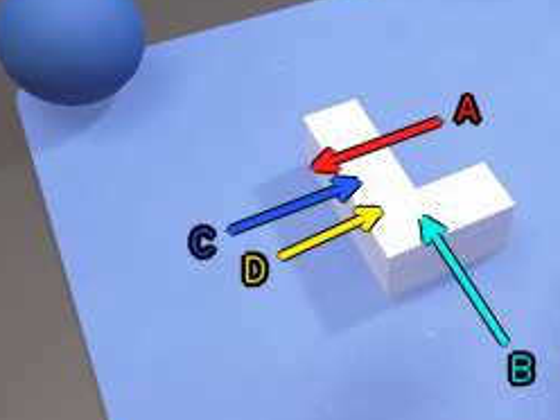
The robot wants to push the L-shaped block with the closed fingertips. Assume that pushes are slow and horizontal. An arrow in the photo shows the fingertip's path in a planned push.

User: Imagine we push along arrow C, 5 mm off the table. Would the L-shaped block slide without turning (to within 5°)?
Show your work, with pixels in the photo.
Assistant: The push goes from (231, 230) to (355, 182).
In the photo, it goes mostly right.
The center of mass is at (396, 201). Projected to the push's height, it's at (396, 215).
The push's line passes above the center of mass.
Pushing right, above the center of mass, turns it clockwise.
Answer: No
